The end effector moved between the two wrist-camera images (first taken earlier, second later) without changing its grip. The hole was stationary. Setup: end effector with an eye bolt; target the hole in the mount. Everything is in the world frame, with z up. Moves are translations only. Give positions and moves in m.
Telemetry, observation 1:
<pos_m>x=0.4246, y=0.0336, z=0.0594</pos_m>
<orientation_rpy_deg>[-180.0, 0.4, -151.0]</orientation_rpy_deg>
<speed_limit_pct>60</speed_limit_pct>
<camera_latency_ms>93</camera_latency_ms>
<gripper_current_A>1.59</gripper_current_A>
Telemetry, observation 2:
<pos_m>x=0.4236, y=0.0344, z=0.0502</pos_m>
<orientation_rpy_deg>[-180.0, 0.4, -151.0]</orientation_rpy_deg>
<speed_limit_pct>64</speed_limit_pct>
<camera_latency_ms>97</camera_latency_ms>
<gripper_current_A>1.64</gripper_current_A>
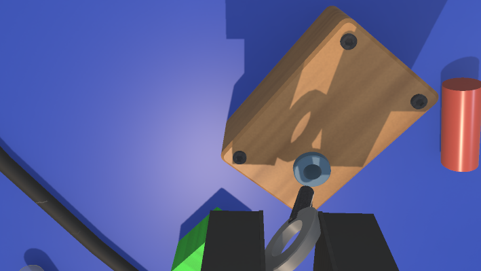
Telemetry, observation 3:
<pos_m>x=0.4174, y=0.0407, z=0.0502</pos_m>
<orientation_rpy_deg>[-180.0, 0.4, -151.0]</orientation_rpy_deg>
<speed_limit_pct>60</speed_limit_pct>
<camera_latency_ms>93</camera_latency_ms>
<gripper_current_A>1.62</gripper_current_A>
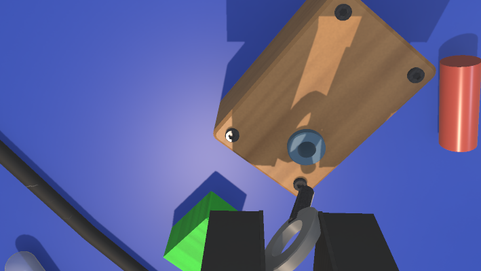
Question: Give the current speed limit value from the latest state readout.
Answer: 60%
